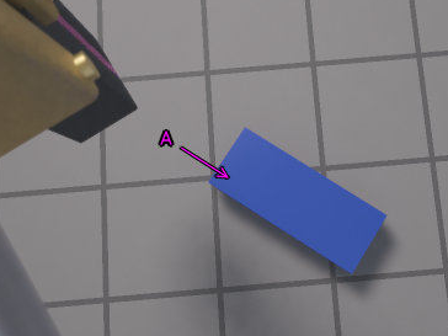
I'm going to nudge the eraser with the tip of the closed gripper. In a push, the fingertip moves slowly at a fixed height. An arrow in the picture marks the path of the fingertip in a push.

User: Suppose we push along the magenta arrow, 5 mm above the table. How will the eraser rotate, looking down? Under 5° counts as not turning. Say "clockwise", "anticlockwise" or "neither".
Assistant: neither
